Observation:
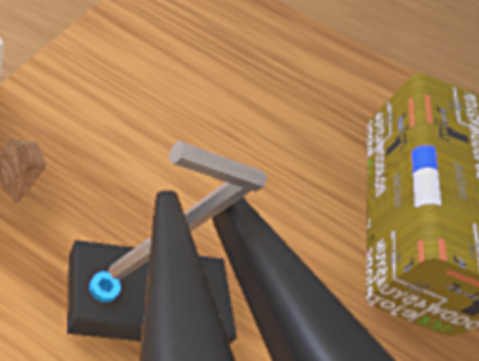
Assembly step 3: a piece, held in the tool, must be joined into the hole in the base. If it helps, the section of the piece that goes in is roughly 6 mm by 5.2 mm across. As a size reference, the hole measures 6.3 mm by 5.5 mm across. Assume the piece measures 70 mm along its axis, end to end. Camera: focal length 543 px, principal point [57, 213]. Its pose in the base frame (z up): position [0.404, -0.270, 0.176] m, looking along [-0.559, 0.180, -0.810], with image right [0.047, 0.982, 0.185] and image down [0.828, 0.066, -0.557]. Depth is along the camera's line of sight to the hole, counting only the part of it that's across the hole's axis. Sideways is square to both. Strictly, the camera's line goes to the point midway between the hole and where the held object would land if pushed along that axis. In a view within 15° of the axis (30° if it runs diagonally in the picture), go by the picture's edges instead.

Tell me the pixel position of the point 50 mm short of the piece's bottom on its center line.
[206, 208]
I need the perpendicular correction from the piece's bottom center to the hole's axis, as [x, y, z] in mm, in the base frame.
[-0.1, -0.8, 0.0]
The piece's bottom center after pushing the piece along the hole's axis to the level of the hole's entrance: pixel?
[108, 285]
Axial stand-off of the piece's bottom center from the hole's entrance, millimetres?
9.7 mm
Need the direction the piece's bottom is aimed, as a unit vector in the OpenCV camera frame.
[-0.44, 0.45, 0.78]
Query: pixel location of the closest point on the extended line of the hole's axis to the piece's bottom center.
[112, 272]
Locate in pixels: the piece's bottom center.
[115, 273]
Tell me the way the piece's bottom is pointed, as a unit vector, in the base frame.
[-0.08, -0.26, -0.96]
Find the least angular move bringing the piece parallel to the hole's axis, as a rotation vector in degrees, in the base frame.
[15, -5, 0]
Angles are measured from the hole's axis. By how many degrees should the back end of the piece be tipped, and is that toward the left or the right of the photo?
15°, toward the left.
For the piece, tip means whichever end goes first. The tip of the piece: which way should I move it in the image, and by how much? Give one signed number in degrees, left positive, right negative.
-15°
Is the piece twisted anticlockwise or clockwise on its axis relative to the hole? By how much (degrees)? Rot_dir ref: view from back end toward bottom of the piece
Unclear from this view: probably between 3 deg clockwise and 30 deg anticlockwise. A closer look or another angle would help.
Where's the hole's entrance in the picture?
[105, 285]
